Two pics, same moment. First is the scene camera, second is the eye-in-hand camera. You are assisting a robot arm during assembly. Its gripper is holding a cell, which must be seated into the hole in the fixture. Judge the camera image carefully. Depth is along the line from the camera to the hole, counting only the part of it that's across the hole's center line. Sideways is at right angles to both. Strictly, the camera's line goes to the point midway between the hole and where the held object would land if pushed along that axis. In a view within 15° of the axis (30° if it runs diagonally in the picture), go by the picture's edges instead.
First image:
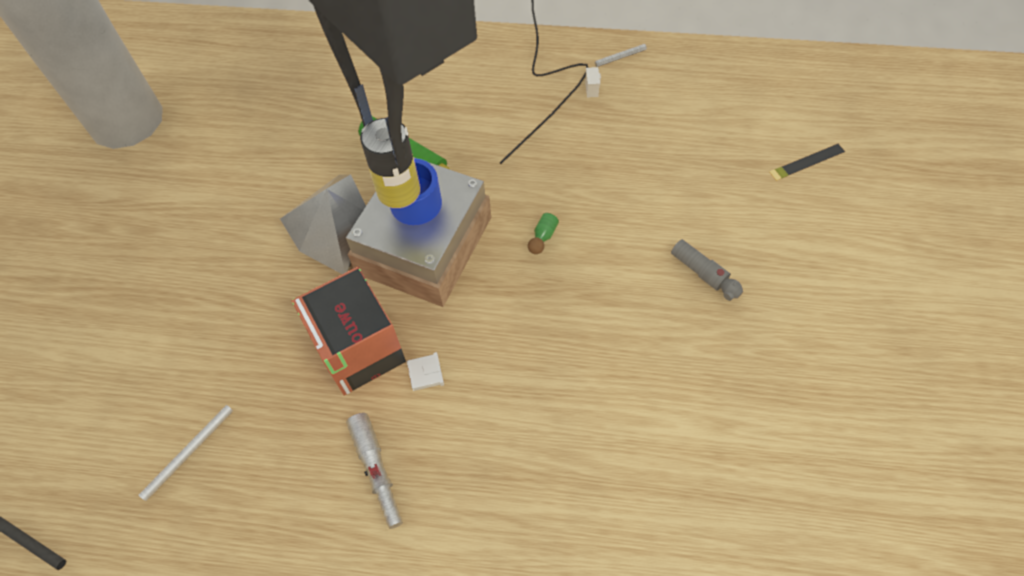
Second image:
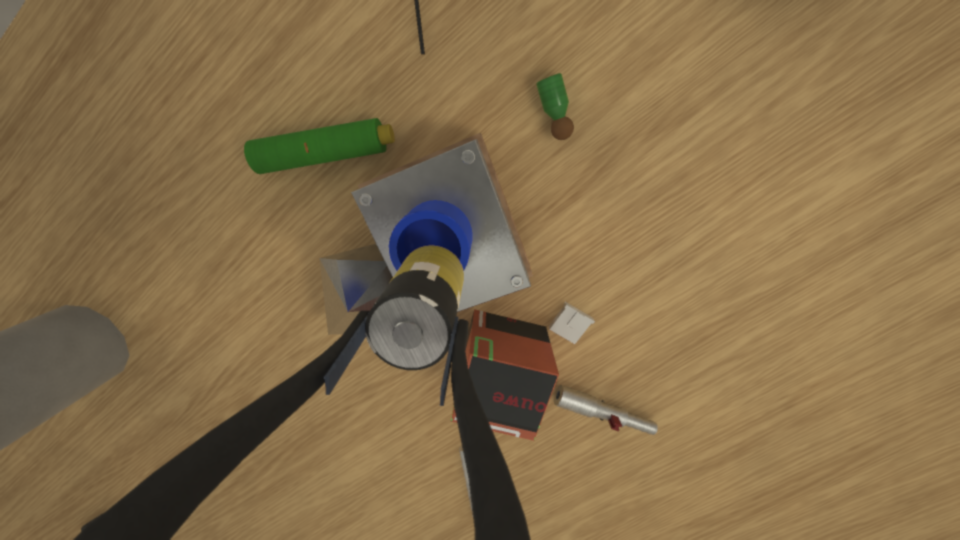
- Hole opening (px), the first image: [410, 179]
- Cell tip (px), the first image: [398, 190]
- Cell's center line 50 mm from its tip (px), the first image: [383, 135]
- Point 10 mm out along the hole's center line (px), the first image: [407, 169]
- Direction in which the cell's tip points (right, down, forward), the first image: [0.03, 0.49, 0.87]
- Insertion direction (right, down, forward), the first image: [0.03, 0.49, 0.87]
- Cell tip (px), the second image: [432, 275]
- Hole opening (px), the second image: [428, 250]
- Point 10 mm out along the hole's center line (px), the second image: [424, 258]
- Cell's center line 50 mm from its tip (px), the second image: [408, 333]
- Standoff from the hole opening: 0.2 mm
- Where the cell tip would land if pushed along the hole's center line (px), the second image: [433, 275]
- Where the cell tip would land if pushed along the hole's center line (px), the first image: [398, 190]

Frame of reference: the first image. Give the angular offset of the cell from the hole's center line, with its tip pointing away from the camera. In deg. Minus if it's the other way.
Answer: 0

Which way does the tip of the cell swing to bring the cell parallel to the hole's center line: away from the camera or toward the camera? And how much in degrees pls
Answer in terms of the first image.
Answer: 0°

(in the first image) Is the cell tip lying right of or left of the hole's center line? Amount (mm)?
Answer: Left, 8.5 mm

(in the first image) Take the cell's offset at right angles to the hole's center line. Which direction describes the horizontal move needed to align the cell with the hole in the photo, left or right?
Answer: Right

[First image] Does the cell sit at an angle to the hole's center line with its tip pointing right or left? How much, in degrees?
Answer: 0°

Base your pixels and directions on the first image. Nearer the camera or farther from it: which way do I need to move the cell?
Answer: Farther from it.

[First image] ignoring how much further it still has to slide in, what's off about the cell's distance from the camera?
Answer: it's too close
